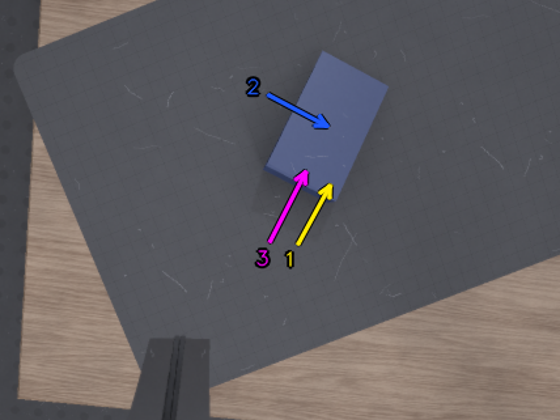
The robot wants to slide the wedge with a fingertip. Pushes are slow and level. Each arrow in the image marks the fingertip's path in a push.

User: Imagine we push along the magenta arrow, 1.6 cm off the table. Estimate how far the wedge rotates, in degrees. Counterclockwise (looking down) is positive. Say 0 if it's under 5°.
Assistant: 0
